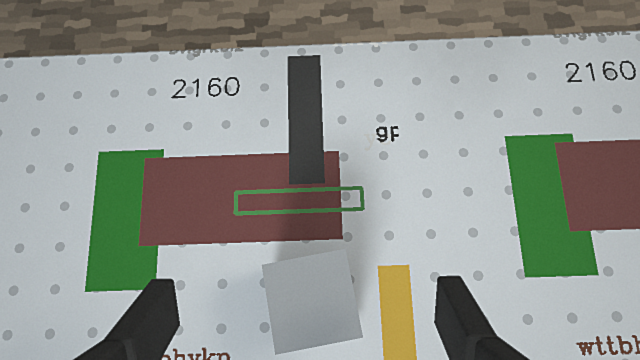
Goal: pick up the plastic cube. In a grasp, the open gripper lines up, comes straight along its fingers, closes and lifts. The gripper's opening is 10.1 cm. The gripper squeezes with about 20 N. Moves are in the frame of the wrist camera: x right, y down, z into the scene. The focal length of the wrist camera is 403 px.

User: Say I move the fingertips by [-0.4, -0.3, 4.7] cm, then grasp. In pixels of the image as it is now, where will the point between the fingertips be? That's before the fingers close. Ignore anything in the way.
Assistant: [301, 267]

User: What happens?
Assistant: It's held firmly, and lifts cleanly.

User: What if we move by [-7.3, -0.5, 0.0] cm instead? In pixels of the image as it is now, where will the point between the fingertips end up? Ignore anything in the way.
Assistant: [118, 287]

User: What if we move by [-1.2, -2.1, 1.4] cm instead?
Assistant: [277, 242]
